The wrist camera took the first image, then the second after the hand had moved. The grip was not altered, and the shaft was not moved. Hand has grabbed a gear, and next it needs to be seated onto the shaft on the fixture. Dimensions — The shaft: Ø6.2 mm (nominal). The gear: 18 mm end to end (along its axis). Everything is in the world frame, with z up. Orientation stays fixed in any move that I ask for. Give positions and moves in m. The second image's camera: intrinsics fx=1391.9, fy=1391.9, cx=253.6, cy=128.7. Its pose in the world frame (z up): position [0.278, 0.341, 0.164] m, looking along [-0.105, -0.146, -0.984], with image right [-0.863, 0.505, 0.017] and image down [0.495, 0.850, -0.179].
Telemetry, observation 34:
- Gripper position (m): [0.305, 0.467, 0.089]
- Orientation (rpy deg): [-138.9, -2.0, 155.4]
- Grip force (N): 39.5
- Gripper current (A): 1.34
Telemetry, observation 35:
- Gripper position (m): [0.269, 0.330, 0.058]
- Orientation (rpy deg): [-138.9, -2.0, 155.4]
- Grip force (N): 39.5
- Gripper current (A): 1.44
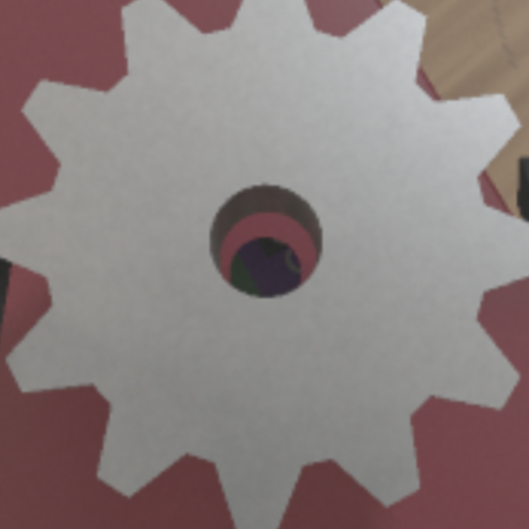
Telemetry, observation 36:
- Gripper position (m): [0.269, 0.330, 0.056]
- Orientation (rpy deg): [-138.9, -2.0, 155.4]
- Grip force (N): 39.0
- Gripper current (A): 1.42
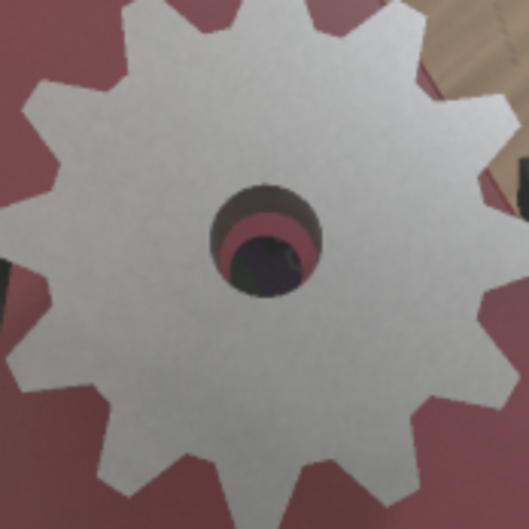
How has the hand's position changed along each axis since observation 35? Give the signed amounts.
[0.000, 0.000, -0.002]

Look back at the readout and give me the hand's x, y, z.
[0.269, 0.330, 0.056]

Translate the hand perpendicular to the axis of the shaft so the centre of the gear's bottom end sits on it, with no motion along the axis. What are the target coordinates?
[0.270, 0.331, 0.056]

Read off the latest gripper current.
1.42 A
